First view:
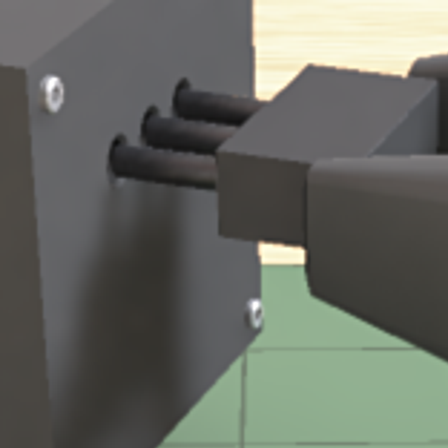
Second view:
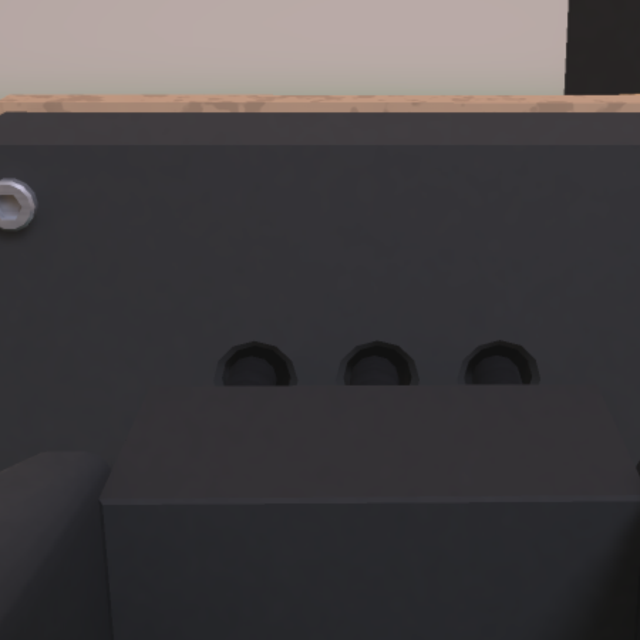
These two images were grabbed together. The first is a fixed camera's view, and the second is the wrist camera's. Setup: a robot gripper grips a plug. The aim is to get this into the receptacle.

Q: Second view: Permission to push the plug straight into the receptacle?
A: Yes. It's lined up and straight, so guide it straight in.
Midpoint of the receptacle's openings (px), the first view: (150, 132)
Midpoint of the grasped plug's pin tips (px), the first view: (150, 132)
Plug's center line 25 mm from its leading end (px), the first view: (310, 154)
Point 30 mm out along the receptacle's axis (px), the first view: (342, 158)
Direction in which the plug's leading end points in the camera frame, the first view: [-0.95, -0.18, 0.24]
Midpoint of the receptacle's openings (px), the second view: (377, 380)
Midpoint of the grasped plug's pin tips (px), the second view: (374, 378)
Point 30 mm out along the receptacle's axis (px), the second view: (379, 525)
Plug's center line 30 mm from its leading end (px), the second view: (375, 524)
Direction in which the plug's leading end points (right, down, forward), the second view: [-0.02, -0.32, 0.95]
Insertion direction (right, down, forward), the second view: [-0.02, -0.32, 0.95]
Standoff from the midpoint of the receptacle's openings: 0 mm
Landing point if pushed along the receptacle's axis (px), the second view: (374, 377)
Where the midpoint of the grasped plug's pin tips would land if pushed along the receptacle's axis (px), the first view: (149, 131)
